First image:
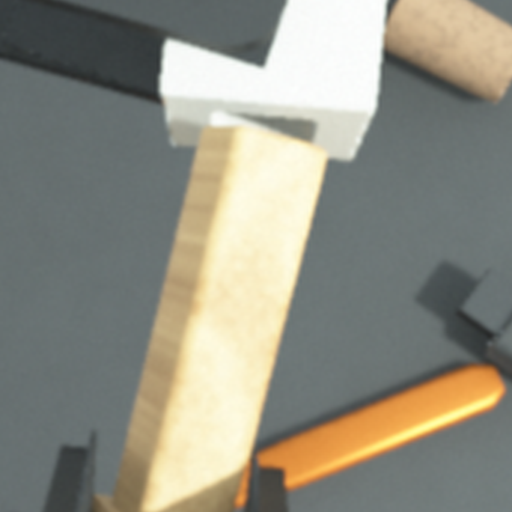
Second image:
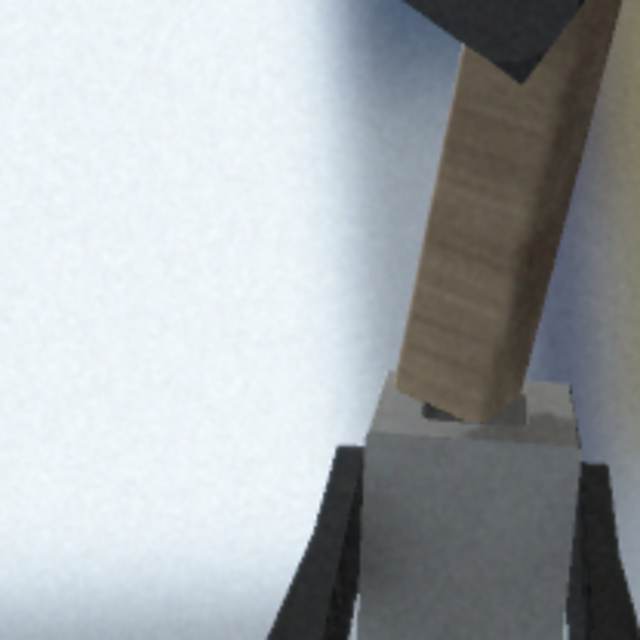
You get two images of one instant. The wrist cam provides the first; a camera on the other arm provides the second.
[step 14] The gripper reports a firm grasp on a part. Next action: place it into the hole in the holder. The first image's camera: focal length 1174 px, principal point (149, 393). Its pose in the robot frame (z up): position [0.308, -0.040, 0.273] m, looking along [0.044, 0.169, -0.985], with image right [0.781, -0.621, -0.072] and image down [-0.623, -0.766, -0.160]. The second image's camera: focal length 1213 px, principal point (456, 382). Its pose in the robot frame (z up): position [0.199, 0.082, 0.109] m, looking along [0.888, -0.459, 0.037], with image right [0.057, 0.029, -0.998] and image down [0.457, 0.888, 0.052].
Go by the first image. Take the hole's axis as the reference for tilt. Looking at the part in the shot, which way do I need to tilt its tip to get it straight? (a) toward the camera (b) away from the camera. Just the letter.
b
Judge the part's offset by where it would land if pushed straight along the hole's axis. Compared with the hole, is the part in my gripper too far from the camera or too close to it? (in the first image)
It's too close to the camera.
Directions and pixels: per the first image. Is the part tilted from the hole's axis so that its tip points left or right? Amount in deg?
right, 9°
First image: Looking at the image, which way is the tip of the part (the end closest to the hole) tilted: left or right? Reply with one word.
right
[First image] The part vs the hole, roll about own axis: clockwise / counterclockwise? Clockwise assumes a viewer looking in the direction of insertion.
clockwise
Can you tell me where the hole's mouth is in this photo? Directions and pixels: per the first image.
(263, 129)
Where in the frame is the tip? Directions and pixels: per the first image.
(264, 137)
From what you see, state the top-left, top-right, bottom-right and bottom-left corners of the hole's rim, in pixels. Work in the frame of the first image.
(211, 110), (319, 119), (312, 146), (212, 137)
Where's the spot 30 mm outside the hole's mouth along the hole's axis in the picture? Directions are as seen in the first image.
(243, 337)
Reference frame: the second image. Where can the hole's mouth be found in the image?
(476, 405)
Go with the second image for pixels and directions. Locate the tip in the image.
(457, 391)
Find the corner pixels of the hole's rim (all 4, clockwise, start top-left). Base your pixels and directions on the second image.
(426, 385), (528, 393), (530, 427), (419, 419)
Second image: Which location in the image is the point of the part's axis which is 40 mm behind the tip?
(522, 112)
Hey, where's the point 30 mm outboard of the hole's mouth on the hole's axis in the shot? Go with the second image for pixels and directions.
(491, 191)
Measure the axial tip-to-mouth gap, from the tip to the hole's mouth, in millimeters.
1.9 mm
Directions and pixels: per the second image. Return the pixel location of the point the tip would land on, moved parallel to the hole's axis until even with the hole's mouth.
(456, 403)
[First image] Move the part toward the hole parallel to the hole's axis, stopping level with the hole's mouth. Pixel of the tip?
(265, 124)
